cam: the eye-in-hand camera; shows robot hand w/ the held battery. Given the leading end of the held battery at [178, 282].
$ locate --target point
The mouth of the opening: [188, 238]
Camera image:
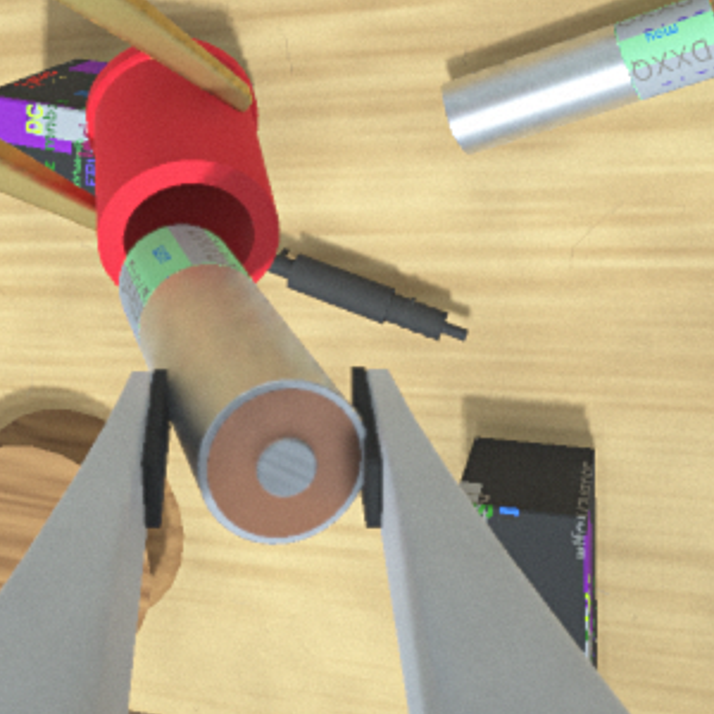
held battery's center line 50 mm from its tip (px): [245, 397]
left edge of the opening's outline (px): [123, 247]
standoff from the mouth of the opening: 0.41 cm
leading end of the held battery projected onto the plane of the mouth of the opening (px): [176, 268]
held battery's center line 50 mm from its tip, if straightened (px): [204, 503]
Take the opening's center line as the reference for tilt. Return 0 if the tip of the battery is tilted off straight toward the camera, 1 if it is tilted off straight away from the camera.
1
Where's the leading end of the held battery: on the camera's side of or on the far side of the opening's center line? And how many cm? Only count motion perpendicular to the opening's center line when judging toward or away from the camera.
far side, 0.61 cm
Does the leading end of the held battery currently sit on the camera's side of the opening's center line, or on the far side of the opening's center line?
far side
